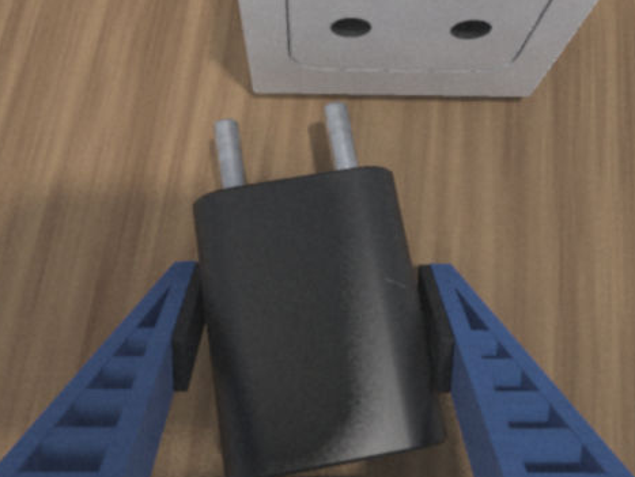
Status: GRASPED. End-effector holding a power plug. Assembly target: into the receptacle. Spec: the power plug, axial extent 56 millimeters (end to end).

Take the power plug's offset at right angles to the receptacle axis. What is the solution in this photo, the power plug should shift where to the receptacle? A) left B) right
B

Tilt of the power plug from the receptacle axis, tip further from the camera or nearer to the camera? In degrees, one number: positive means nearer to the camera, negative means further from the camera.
+1

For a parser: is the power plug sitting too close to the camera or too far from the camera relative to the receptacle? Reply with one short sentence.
It is too far from the camera.

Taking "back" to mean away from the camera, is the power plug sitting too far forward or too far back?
too far back

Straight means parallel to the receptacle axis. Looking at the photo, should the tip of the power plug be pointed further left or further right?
It should be pointed further right.

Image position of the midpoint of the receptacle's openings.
[411, 28]

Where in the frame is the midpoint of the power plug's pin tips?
[280, 113]

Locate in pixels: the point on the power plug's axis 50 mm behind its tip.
[330, 417]

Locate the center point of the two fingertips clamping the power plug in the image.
[313, 286]

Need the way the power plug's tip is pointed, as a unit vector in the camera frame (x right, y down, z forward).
[-0.17, -0.93, 0.32]

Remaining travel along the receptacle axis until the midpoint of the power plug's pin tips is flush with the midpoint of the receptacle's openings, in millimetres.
8.5 mm

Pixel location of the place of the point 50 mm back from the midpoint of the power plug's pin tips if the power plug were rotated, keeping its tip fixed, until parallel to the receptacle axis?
[271, 423]

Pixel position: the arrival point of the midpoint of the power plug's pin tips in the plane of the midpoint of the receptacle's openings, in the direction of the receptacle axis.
[281, 68]
